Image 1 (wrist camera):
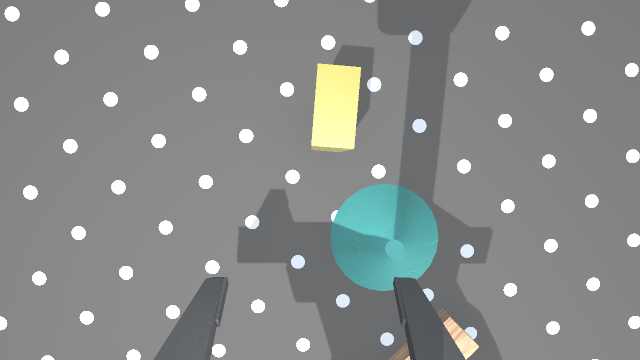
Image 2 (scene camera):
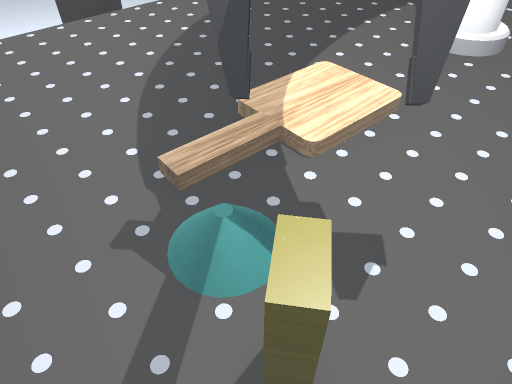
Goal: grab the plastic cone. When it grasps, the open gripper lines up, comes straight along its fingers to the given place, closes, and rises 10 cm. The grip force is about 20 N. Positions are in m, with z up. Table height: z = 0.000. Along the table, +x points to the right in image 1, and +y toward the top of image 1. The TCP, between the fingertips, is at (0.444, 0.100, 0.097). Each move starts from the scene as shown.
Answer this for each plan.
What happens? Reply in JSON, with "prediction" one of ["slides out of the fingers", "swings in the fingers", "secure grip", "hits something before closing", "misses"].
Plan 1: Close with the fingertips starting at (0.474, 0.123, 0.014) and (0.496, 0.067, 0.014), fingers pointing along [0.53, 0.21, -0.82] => {"prediction": "slides out of the fingers"}
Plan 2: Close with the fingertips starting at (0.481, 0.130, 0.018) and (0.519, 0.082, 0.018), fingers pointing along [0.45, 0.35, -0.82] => {"prediction": "slides out of the fingers"}
